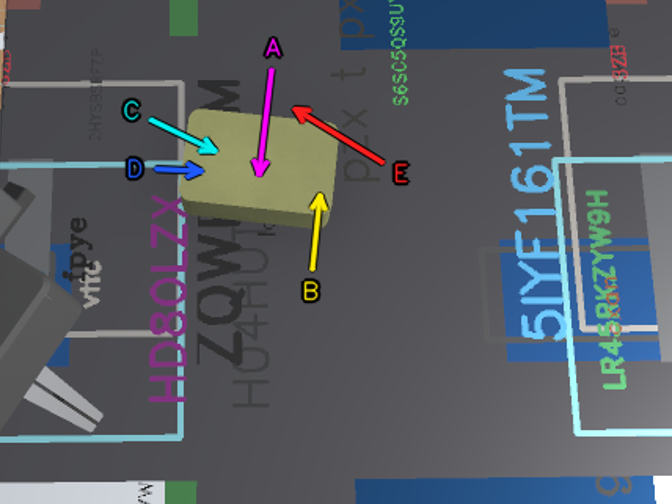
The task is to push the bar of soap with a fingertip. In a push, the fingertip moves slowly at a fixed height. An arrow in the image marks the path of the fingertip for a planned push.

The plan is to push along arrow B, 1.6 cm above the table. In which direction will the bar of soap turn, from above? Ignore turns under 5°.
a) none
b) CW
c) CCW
c
